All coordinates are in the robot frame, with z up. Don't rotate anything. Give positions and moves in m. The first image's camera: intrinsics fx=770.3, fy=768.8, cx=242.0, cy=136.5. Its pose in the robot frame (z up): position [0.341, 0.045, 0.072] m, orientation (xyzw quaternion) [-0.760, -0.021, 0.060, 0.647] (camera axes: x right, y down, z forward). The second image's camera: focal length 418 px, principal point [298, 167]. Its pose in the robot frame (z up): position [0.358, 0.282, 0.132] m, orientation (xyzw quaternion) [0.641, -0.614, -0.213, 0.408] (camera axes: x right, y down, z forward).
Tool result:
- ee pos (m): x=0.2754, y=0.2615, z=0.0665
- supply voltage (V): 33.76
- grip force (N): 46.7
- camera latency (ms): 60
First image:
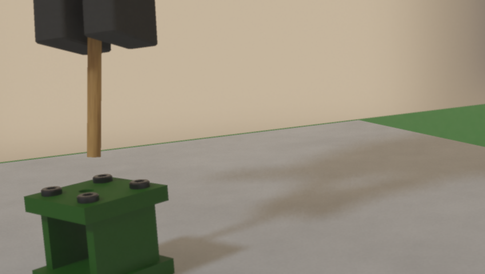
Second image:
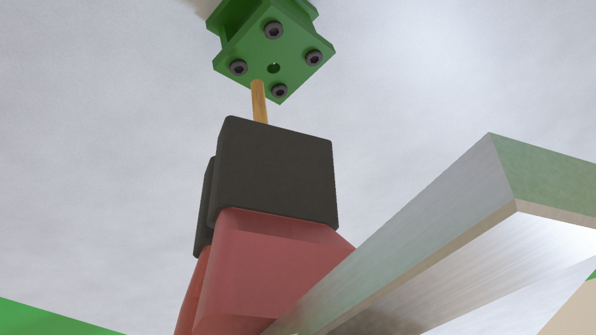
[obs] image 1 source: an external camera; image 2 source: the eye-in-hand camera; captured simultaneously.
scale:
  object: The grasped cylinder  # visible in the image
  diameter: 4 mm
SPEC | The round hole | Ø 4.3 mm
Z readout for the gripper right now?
0.0665

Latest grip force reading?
46.7 N

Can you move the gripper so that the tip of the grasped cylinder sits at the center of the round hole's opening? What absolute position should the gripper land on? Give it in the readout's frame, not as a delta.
x=0.2745, y=0.2545, z=0.0581

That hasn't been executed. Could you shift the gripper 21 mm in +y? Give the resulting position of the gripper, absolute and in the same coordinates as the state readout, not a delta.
x=0.2754, y=0.2825, z=0.0665
